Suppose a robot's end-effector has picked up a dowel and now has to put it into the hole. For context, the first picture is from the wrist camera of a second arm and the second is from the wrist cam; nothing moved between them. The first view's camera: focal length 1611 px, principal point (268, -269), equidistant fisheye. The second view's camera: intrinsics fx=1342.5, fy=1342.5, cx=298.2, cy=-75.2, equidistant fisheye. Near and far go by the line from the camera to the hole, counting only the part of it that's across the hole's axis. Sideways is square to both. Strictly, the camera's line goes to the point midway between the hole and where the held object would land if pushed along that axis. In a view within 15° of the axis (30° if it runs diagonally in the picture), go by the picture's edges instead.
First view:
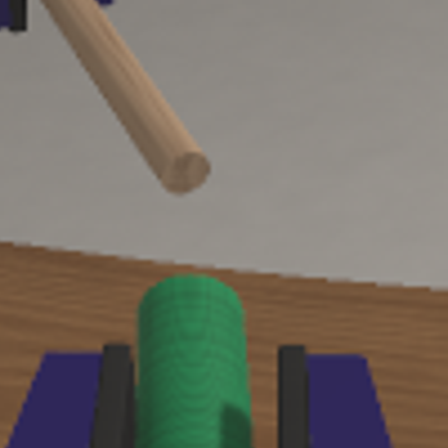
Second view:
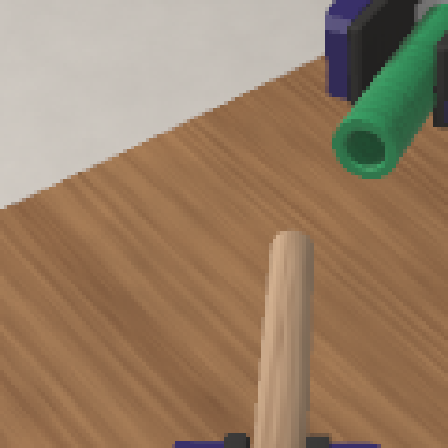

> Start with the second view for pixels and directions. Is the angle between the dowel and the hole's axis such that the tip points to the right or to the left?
left
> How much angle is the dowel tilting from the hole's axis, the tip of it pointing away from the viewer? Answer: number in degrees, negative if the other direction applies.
18
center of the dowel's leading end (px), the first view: (185, 173)
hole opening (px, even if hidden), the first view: (190, 316)
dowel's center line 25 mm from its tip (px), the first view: (85, 27)
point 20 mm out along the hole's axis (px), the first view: (186, 178)
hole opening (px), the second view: (364, 150)
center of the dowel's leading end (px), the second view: (292, 249)
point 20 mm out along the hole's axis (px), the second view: (294, 246)
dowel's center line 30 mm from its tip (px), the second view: (281, 422)
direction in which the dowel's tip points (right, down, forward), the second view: [0.03, -0.30, 0.95]
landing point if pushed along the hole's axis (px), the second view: (364, 149)
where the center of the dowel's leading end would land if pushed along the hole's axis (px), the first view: (190, 315)
